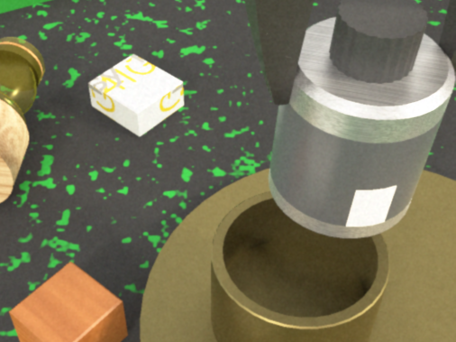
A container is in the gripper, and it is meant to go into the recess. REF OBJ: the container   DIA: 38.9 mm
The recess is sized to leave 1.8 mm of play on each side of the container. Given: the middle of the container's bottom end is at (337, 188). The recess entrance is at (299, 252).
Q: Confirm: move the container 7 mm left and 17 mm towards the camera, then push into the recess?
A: No. Tilt the container's top 2° left, pivoting on its bottom. Then make that move, and guide it straight in.

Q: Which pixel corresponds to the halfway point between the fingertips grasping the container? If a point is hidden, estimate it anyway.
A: (361, 88)

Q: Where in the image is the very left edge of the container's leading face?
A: (275, 176)

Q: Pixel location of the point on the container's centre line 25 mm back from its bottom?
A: (354, 121)

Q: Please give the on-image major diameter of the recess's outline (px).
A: 156

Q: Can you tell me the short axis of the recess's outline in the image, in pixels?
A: 120

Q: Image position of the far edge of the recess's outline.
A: (309, 197)

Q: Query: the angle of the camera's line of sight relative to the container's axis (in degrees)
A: 45

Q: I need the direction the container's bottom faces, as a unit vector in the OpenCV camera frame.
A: [0.00, 0.67, 0.74]

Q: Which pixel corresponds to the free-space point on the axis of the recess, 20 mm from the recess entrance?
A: (306, 203)

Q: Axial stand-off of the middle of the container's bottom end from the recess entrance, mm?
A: 10 mm

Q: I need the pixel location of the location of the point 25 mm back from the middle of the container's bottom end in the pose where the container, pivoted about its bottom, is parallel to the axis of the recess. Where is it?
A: (350, 120)

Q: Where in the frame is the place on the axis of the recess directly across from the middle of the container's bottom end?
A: (302, 229)

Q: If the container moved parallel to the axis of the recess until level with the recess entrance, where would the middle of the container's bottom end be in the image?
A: (332, 211)
